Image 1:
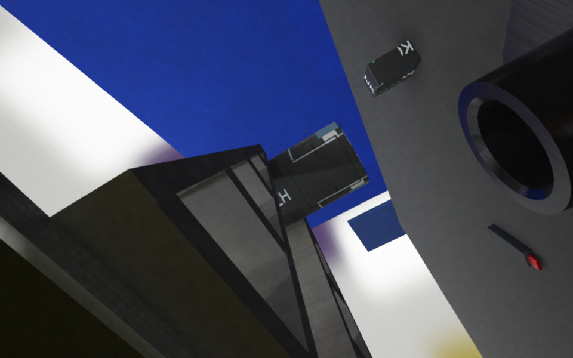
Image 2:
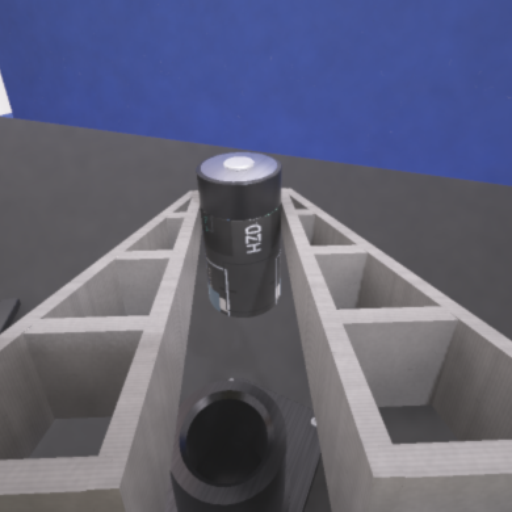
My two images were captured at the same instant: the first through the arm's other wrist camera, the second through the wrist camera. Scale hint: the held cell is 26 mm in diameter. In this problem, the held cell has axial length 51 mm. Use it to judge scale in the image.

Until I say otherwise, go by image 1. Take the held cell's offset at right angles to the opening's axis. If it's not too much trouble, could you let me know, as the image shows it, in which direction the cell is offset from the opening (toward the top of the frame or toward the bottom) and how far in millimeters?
Toward the top of the frame, 21.0 mm
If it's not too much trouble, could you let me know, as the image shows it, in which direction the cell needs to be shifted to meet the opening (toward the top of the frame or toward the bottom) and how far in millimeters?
Toward the bottom of the frame, 21.0 mm
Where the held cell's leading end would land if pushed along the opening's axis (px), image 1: x=440, y=103
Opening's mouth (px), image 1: x=504, y=148
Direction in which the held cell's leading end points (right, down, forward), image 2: [0.03, 0.89, 0.45]
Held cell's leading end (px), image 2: x=244, y=292
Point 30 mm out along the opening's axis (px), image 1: x=400, y=199
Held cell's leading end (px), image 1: x=352, y=151
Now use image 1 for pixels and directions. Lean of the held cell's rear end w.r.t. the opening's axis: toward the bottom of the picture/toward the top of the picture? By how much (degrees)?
Down, 1 deg
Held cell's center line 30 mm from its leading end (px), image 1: x=283, y=190
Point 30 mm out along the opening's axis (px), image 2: x=222, y=370
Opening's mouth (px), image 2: x=226, y=433
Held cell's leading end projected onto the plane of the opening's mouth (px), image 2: x=246, y=358
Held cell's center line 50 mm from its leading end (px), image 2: x=238, y=165
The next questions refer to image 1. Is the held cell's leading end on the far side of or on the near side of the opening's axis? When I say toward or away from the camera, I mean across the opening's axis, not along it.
Far side
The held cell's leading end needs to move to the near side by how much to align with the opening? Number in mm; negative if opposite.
22.3
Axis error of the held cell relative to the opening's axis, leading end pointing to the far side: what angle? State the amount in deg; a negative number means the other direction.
1
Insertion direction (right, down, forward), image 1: [0.86, -0.47, -0.18]
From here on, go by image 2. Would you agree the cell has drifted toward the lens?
No
